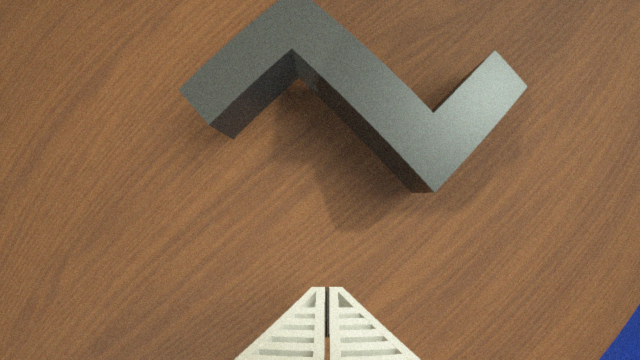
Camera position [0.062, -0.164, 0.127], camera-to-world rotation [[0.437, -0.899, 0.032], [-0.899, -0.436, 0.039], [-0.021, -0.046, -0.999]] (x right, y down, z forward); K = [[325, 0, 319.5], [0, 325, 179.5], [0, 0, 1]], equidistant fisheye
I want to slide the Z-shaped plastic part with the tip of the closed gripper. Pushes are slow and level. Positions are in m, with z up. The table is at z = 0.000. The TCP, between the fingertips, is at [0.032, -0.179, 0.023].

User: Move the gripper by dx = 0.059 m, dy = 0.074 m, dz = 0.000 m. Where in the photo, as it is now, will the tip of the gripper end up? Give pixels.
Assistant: [215, 48]

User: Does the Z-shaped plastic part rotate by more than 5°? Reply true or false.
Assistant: true

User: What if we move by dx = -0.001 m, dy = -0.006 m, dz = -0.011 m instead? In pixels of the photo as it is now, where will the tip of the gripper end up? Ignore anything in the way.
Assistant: [338, 295]

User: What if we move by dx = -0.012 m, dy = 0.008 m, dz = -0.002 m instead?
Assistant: [289, 312]
